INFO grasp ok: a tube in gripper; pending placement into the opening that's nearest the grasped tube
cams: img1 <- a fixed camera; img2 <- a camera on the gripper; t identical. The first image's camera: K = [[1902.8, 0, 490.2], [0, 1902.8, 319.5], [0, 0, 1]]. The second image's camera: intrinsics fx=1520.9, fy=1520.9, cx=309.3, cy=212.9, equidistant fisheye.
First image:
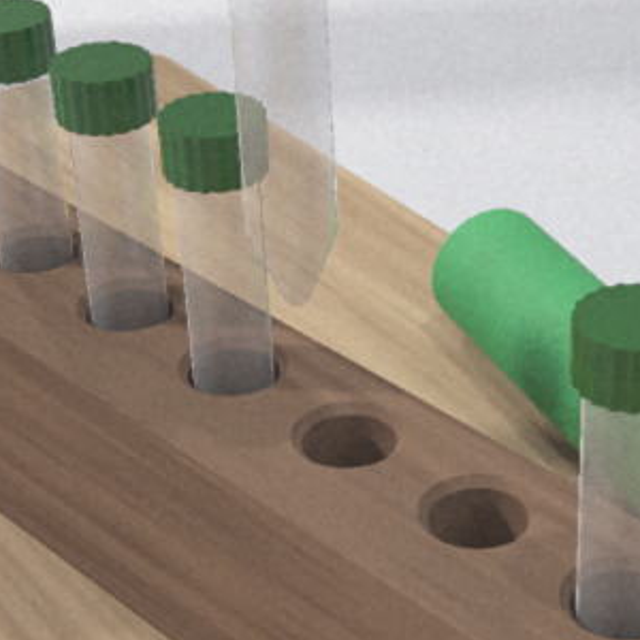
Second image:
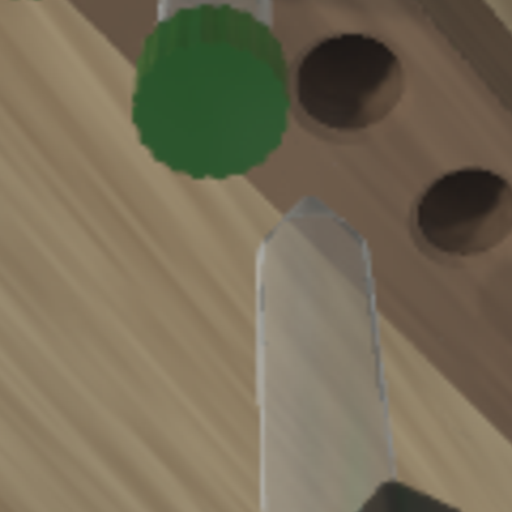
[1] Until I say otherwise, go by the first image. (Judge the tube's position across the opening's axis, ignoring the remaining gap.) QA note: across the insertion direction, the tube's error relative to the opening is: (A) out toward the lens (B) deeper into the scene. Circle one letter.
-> A
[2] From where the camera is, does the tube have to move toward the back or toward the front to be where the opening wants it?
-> back
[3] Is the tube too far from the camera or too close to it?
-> Too close to the camera, by 3 mm.
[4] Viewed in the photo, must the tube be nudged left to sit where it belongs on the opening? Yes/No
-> No
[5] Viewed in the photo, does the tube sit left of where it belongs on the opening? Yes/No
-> Yes
